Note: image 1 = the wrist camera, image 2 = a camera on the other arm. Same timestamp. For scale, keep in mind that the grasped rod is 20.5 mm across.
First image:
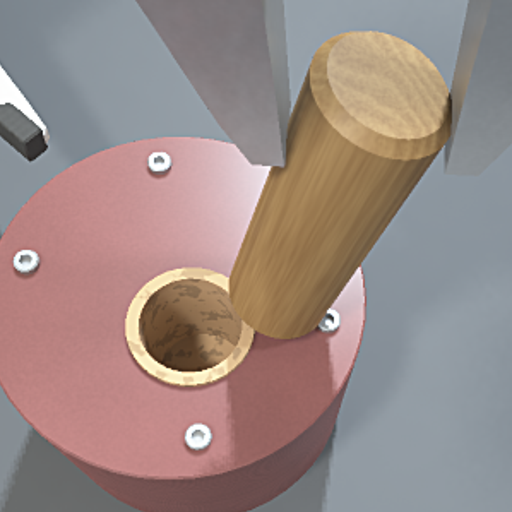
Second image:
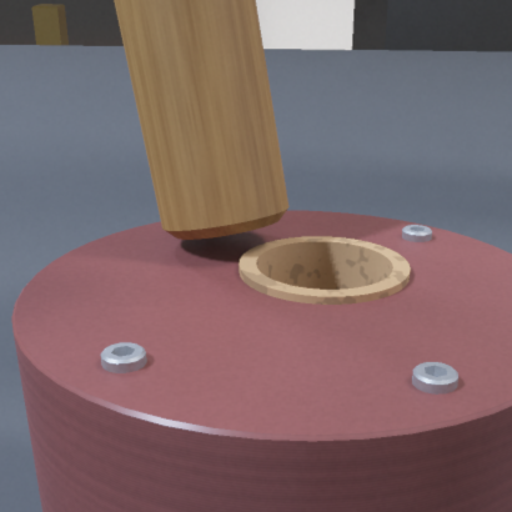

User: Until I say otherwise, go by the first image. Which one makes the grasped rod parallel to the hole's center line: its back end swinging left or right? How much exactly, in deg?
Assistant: left, 14 deg

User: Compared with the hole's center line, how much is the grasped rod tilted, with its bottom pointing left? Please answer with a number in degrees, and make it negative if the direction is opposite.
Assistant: 14

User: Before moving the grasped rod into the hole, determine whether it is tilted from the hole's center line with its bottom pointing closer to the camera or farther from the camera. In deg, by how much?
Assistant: 0 deg

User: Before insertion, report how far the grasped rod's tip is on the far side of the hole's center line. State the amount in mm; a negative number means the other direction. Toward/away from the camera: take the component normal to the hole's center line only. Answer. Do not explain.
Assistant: 3.5

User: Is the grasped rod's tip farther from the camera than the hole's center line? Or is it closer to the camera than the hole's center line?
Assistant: farther
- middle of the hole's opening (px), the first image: [190, 324]
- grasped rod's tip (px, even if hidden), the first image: [276, 296]
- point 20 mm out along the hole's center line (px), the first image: [178, 275]
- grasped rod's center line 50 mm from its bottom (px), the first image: [367, 125]
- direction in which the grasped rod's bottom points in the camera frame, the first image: [-0.30, 0.32, 0.90]
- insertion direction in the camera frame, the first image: [-0.07, 0.30, 0.95]
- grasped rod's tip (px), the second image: [227, 227]
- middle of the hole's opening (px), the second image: [324, 263]
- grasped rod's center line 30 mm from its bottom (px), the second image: [190, 28]
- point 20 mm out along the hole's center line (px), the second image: [329, 128]
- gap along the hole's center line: 2.2 mm
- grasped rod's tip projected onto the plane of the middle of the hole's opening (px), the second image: [228, 240]
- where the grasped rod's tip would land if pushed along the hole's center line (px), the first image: [276, 301]

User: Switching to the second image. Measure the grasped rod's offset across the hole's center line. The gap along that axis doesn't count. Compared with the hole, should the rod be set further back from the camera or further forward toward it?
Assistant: Further forward

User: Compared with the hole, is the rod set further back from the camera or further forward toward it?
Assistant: Further back
